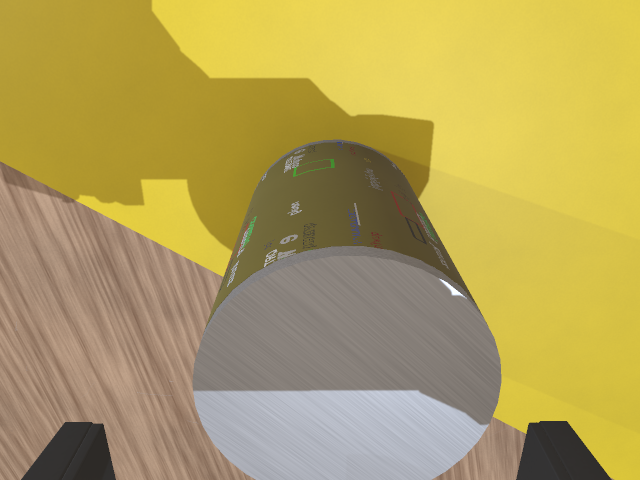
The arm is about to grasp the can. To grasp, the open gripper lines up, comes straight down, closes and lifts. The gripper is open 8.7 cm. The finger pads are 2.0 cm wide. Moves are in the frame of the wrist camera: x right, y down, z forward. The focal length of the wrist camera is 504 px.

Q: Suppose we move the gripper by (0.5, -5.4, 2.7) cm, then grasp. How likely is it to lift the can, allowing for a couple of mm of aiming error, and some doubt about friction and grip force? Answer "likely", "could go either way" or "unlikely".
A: unlikely
